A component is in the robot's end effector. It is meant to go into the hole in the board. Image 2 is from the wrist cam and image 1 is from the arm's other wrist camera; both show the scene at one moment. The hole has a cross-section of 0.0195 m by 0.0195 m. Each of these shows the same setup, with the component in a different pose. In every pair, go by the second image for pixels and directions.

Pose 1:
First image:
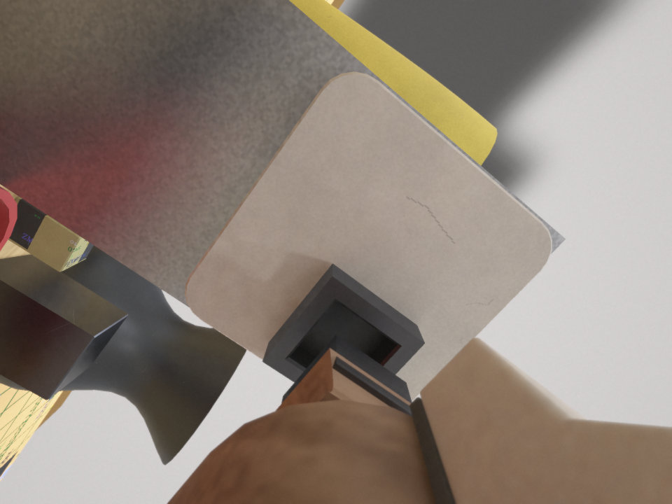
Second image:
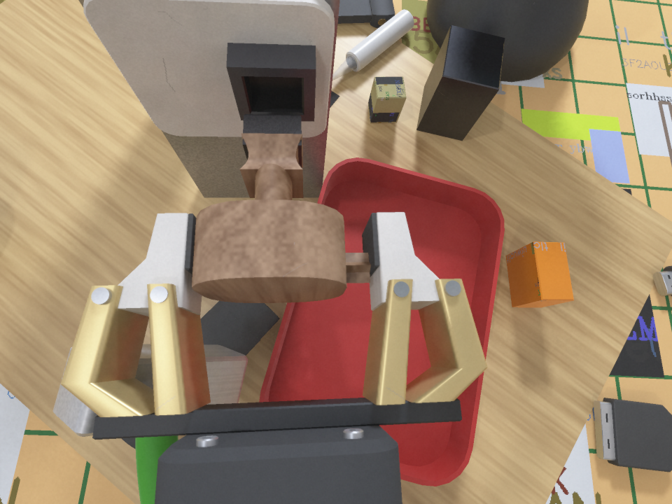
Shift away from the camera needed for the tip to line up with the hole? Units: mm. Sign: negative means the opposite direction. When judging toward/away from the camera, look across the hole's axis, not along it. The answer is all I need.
0
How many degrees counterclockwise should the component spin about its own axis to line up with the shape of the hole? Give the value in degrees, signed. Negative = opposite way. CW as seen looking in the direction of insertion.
0
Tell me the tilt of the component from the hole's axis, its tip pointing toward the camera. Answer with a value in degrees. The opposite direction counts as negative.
0
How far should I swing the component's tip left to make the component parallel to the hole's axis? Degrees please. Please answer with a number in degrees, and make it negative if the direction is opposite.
0
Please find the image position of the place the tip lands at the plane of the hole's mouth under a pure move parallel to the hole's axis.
(275, 97)
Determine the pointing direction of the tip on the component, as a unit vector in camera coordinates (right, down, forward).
[-0.03, -0.96, 0.26]

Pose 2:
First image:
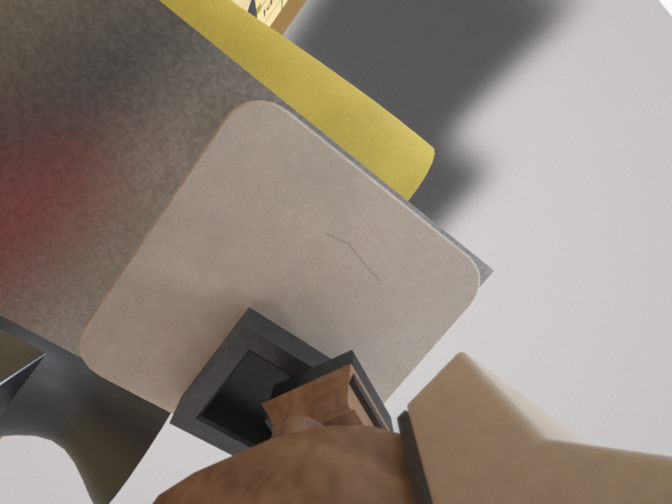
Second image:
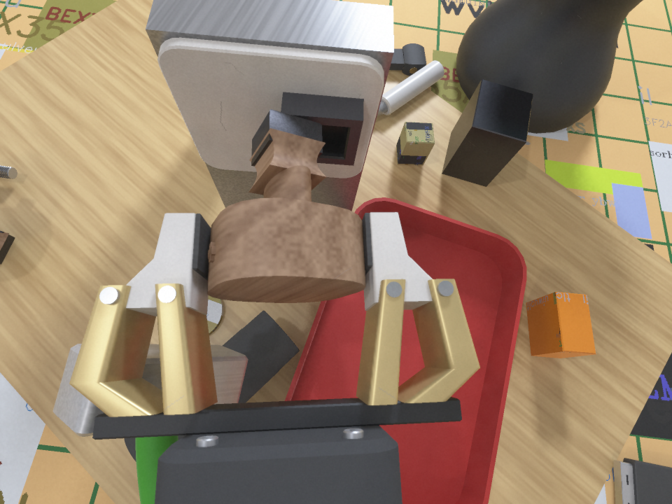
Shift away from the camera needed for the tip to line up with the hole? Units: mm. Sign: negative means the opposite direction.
10
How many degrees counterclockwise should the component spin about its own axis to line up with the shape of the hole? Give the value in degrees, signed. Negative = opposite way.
25
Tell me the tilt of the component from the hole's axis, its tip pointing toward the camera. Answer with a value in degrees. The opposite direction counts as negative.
4
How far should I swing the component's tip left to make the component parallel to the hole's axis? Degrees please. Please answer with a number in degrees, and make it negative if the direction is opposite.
-5
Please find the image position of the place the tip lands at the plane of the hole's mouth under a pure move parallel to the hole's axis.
(286, 122)
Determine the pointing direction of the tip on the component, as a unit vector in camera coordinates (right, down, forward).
[-0.03, -0.96, 0.26]
